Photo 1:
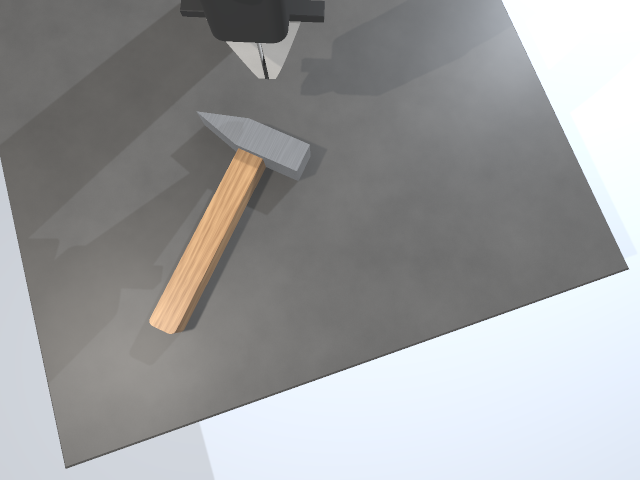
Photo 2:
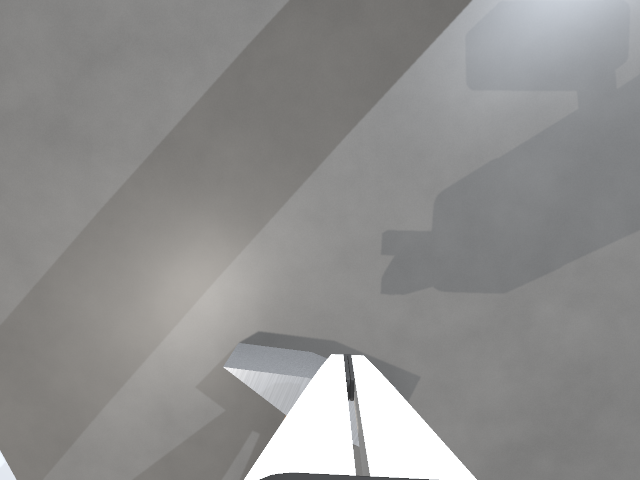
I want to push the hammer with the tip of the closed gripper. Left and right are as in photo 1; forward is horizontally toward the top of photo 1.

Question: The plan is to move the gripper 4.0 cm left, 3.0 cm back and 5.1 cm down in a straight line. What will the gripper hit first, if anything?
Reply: The hammer
